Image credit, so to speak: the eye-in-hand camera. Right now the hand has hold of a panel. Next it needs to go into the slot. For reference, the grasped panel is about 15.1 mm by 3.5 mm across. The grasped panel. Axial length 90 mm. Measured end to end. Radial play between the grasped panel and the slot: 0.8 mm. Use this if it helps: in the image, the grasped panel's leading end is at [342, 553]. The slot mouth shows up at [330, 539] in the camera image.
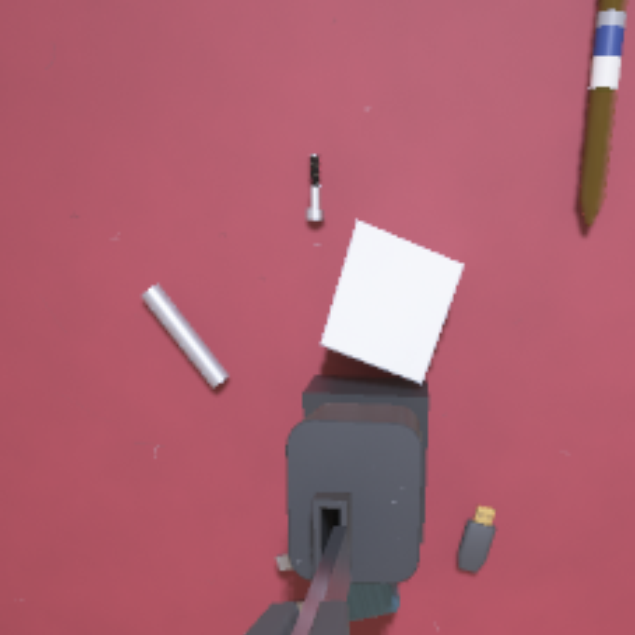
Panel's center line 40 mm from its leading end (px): [328, 598]
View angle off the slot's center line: 14.3 deg

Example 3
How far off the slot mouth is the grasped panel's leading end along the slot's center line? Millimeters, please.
Unclear from nearly end-on: probably 0 to 18 mm. A side view would settle it.
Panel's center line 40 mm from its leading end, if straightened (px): [328, 598]
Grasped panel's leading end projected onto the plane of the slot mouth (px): [345, 544]

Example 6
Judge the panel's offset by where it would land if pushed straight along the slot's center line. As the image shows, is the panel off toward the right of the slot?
Yes

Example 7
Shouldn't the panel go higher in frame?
Yes

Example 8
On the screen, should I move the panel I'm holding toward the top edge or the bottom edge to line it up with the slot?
top
